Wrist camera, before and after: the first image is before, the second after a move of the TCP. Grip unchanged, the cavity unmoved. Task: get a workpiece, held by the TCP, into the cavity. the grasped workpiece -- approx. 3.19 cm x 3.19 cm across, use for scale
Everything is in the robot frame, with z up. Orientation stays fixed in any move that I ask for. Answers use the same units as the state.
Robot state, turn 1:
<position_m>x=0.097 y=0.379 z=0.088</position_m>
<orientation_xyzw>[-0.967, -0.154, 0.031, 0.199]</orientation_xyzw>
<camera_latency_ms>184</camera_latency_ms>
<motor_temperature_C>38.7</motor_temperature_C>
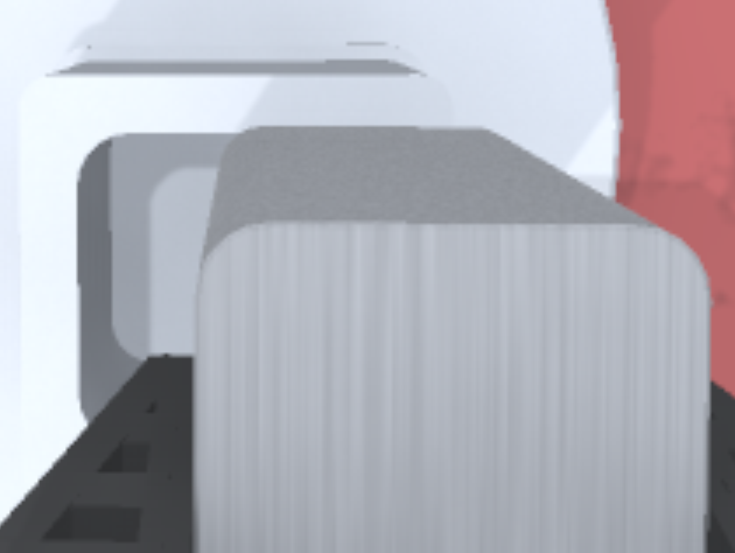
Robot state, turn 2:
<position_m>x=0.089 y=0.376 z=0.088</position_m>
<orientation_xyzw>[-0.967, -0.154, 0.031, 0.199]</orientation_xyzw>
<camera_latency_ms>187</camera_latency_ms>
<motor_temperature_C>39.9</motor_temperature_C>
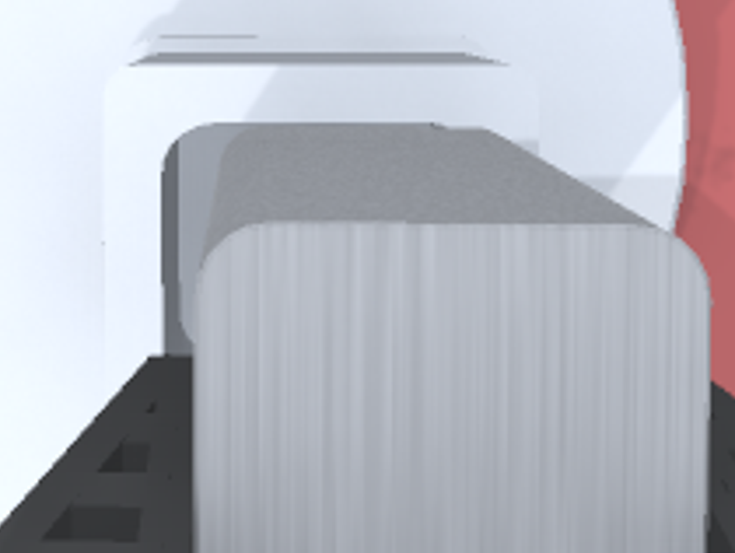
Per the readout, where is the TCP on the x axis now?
0.089

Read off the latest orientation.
[-0.967, -0.154, 0.031, 0.199]

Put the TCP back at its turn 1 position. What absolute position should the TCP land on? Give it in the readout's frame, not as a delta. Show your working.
Now at x=0.089 y=0.376 z=0.088
Move by x=0.008 y=0.003 z=0.000
x: 0.089 + 0.008 = 0.097
y: 0.376 + 0.003 = 0.379
z: 0.088 + 0.000 = 0.088
=> x=0.097 y=0.379 z=0.088
